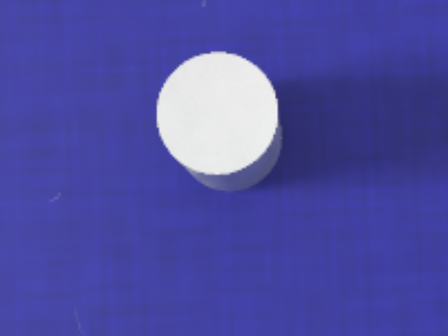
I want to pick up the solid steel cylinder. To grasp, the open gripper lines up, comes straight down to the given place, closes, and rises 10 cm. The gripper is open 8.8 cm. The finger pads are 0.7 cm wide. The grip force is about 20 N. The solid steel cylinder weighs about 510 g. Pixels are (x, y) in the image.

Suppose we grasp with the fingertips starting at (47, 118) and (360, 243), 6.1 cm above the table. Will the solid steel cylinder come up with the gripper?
No.
